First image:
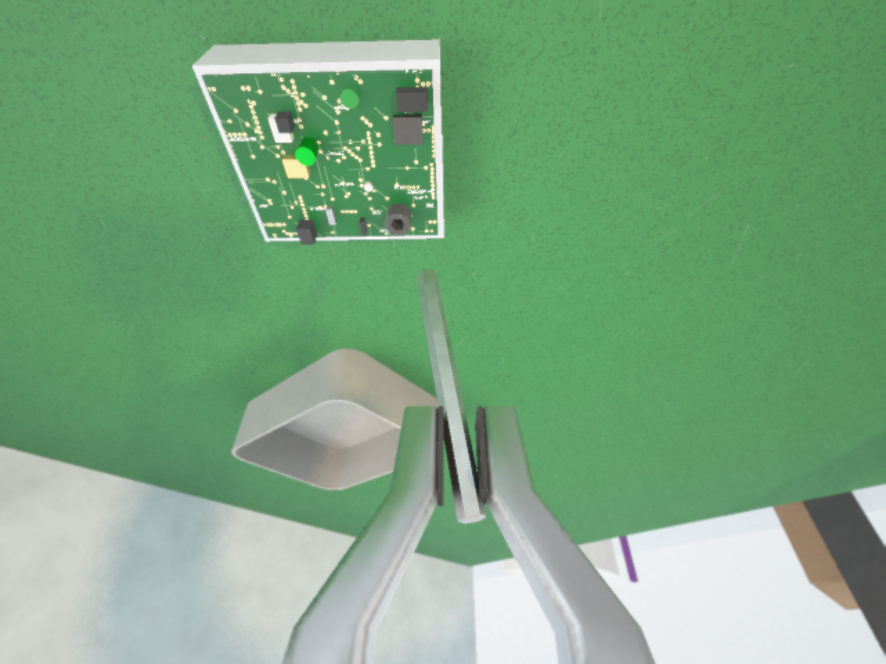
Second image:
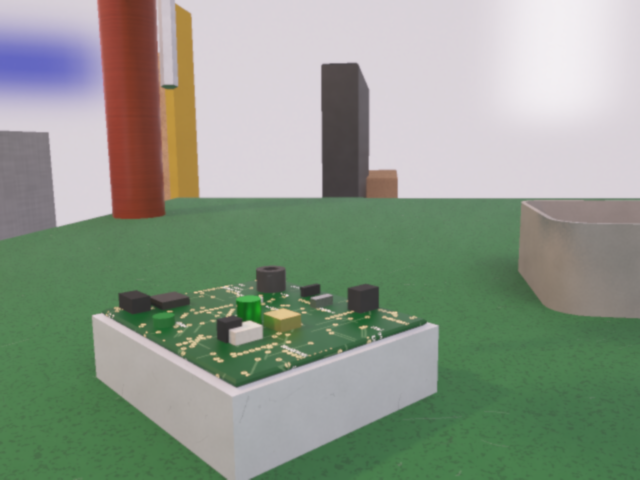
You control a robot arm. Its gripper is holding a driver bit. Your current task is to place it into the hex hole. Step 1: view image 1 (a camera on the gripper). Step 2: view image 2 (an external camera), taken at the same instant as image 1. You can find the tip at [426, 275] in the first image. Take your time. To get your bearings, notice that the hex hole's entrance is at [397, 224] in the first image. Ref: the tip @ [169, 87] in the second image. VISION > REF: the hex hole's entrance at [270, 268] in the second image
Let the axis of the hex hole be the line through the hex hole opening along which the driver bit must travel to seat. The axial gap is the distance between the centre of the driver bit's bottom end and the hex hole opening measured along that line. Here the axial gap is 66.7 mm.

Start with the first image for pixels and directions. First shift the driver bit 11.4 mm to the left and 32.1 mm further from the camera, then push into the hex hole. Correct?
Not yet. Tilt the driver bit's rear end 9.7 deg to the left and 4.1 deg nearer to the camera, pivoting on its tip. Then make that move, and guide it straight in.
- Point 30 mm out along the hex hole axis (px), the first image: [392, 269]
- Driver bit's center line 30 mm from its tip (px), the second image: [166, 2]
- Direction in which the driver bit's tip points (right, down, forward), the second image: [0.04, 1.00, -0.02]
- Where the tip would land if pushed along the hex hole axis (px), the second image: [178, 274]
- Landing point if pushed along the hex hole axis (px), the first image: [430, 159]

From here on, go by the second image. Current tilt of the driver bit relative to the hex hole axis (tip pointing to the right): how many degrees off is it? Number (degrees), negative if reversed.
0.1
